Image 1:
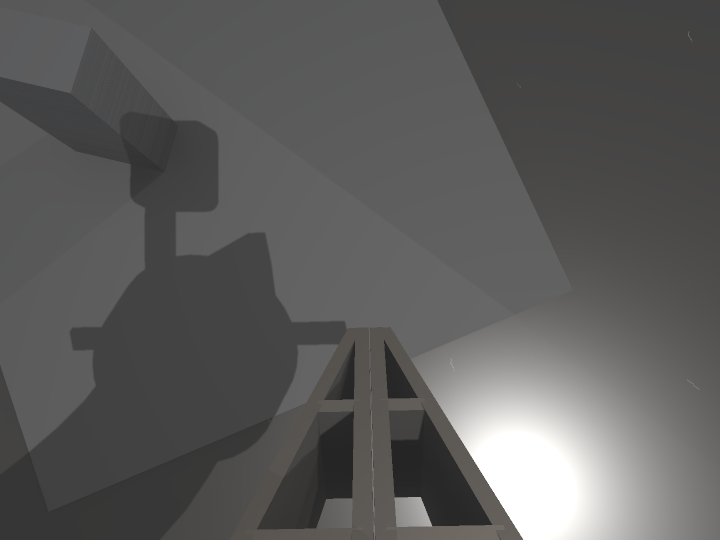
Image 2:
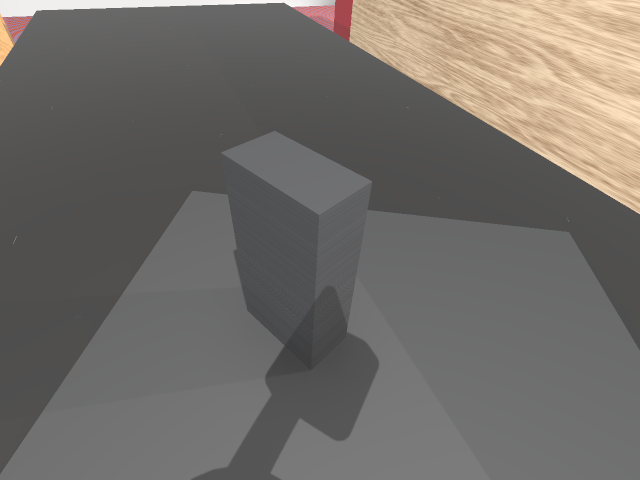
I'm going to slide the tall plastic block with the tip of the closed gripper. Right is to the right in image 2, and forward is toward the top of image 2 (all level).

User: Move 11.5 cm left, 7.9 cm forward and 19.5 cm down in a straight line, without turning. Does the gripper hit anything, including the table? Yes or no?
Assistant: Yes
